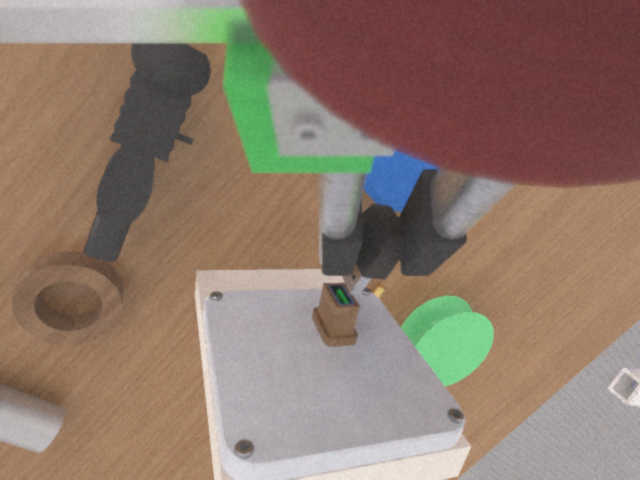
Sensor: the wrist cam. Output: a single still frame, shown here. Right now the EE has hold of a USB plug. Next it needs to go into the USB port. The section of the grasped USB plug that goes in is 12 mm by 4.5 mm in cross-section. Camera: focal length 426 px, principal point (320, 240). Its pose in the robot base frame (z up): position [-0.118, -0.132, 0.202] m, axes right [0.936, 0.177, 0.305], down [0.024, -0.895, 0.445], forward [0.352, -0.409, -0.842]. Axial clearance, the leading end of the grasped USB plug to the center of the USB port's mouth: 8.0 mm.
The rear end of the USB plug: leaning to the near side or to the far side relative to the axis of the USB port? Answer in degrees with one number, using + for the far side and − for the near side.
-10
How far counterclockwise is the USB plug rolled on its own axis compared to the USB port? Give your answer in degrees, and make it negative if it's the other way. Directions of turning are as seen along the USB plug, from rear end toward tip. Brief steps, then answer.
Across its tip, its midline runs from (343, 270) to (355, 294)
Matched to the USB port, that would run from (344, 270) to (353, 294)
So it's rolled about 6° counterclockwise
Final answer: 6
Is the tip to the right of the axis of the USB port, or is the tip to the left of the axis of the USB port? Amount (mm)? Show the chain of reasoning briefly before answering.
Tip at (349, 282), USB port at (341, 294)
Gap along the axis ≈ 8.0 mm
Pushed straight in, it lands at (345, 300)
Its miss has a component of 5.3 px right
Scale that way ≈ 2.61 px/mm
Offset = 5.3 / 2.61 = 2.0 mm
Final answer: right, 2.0 mm
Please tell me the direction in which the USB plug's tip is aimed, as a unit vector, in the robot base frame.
[-0.17, -0.95, -0.27]
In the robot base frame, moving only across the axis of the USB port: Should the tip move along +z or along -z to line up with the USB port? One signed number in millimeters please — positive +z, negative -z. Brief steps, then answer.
Move right ≈ -2.0 mm, along [0.89, 0.01, 0.46]
Move to the far side ≈ 3.7 mm, along [0.46, 0.01, -0.89]
z: -2.0 × 0.46 + 3.7 × -0.89 = -4.2 mm
Final answer: -4.2
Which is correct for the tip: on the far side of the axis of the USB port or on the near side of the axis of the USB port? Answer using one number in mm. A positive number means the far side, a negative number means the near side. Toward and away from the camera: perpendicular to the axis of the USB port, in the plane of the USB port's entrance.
-3.7
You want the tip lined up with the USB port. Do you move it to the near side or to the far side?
far side
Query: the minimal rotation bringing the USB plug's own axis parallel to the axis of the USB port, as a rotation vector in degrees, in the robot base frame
[-16, 0, 10]
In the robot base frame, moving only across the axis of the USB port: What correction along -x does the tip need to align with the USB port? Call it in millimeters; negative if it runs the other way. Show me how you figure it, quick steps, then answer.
Move right ≈ -2.0 mm, along [0.89, 0.01, 0.46]
Move to the far side ≈ 3.7 mm, along [0.46, 0.01, -0.89]
x: -2.0 × 0.89 + 3.7 × 0.46 = -0.1 mm
Final answer: 0.1
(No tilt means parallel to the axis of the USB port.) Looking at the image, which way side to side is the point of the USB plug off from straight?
Left
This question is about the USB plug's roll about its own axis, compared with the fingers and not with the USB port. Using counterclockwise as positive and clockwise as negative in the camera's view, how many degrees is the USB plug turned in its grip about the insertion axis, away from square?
+20°
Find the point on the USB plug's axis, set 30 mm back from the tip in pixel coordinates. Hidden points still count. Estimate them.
(389, 222)
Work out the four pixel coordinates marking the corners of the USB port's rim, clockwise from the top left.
(329, 285), (341, 285), (353, 303), (340, 304)
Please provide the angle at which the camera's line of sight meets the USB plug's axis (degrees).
53°
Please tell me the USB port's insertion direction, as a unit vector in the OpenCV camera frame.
[-0.17, 0.90, 0.41]
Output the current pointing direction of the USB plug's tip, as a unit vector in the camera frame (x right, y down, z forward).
[-0.41, 0.72, 0.56]
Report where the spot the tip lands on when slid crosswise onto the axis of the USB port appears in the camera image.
(344, 276)
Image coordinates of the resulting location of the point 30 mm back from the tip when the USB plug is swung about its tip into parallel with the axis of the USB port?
(366, 207)
